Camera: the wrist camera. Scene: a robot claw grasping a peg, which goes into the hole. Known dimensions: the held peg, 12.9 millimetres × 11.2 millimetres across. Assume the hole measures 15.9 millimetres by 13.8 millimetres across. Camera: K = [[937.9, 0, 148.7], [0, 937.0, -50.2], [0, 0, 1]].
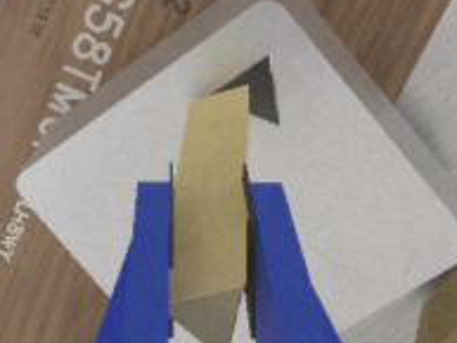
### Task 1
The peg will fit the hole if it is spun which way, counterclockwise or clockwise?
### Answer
counterclockwise

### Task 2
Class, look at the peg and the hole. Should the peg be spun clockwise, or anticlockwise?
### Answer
anticlockwise

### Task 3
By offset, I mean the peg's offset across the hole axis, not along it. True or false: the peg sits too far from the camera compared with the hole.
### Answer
True

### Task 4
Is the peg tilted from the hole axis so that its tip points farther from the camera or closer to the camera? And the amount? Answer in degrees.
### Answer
Farther, 1 degree

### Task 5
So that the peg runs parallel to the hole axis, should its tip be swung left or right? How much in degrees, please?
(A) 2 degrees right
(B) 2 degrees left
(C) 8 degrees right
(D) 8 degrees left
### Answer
A

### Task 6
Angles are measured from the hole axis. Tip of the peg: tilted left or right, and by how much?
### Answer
Left by 2°

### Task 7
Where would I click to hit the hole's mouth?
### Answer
[252, 93]

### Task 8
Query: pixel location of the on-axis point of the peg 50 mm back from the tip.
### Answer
[214, 237]

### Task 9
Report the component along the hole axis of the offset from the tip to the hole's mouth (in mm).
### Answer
1 mm

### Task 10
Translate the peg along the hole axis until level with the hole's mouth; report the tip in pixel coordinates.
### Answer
[224, 107]
